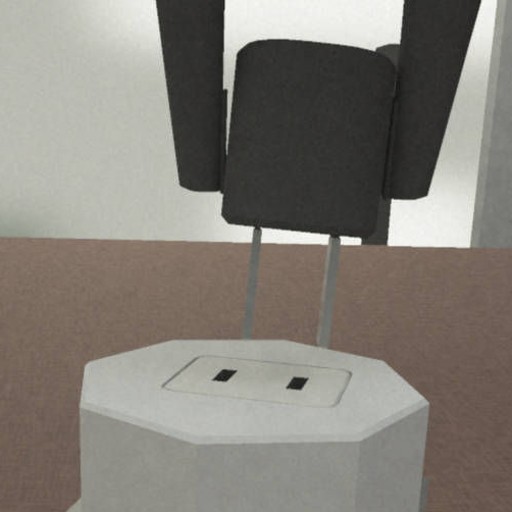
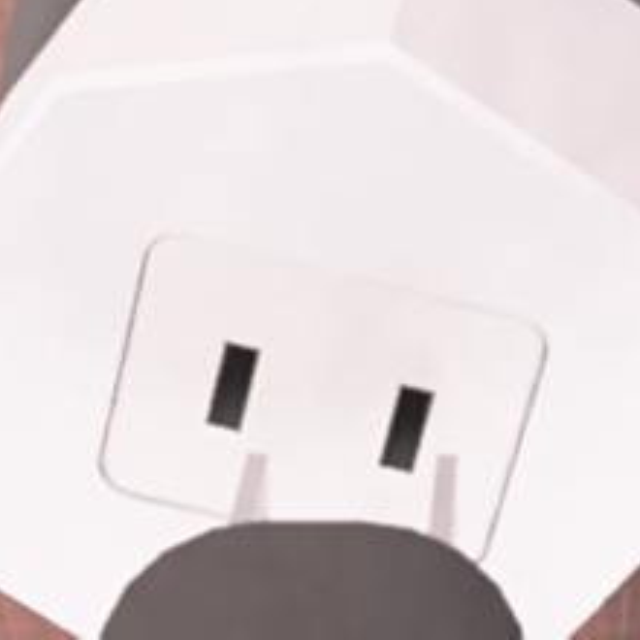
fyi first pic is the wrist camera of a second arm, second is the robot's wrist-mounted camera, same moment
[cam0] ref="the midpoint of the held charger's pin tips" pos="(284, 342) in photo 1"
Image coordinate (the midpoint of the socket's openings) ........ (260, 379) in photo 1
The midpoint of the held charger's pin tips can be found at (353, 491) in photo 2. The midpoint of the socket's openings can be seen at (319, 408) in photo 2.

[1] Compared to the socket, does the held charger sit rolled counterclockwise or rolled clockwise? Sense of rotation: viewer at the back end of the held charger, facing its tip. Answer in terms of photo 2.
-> counterclockwise
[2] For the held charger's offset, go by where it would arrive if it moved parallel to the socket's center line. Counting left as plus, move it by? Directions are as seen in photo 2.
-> 3.7 mm
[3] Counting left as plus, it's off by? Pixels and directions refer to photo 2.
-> -3.7 mm
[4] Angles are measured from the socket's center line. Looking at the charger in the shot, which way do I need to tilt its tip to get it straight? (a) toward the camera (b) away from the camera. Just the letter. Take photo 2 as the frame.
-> a
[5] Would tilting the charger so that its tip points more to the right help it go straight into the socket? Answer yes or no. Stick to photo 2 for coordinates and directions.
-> yes
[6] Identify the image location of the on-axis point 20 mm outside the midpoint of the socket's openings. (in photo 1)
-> (265, 262)
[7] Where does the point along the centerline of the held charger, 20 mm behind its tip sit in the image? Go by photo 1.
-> (297, 221)
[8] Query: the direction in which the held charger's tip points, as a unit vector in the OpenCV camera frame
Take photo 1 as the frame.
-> [-0.10, 0.98, 0.17]
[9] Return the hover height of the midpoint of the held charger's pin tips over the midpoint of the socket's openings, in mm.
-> 6.8
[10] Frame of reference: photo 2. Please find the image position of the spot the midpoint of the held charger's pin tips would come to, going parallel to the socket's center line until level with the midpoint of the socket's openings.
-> (370, 418)
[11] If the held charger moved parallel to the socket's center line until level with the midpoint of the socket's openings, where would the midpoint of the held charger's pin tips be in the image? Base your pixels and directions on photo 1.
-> (282, 381)
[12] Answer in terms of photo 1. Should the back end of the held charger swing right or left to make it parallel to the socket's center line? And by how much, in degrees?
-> 3.5° left
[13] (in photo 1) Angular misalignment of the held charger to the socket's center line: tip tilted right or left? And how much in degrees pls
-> 3.5° left
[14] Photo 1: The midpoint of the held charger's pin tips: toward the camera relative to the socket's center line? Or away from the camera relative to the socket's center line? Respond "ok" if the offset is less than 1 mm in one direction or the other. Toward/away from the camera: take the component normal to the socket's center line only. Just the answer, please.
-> ok
